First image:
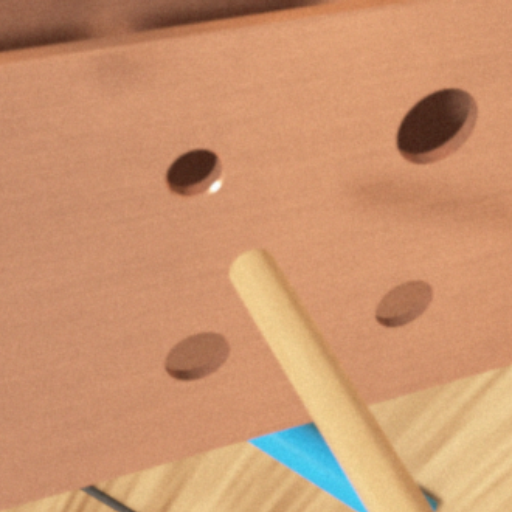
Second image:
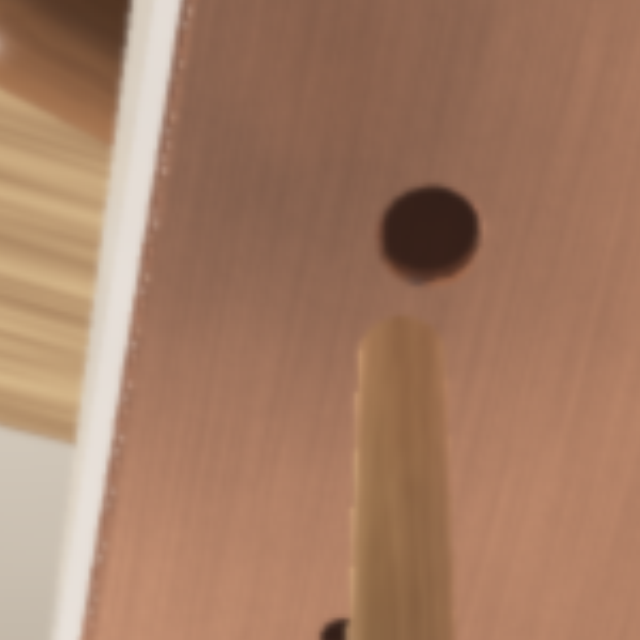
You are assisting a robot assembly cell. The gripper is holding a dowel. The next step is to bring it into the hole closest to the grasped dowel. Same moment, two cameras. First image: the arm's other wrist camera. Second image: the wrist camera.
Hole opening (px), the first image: (195, 174)
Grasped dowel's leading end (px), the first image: (252, 268)
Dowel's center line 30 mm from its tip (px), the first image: (363, 451)
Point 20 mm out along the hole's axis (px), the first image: (256, 286)
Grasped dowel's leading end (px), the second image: (402, 357)
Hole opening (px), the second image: (431, 235)
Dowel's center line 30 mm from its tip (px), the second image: (402, 577)
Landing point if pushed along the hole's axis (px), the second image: (382, 237)
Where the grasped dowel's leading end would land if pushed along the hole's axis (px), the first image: (189, 153)

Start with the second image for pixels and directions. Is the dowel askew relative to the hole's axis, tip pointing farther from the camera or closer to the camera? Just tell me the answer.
Farther

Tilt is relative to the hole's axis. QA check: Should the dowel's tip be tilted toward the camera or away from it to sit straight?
The tip should be tilted 2° toward the camera.

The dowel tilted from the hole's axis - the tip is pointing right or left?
Right

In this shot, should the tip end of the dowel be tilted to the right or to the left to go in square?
It should be tilted to the left.

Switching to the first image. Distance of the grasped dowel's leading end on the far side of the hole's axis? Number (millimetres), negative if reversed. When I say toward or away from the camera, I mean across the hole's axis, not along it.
-3.5

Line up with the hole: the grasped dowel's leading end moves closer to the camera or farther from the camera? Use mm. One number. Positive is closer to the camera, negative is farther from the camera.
-3.5
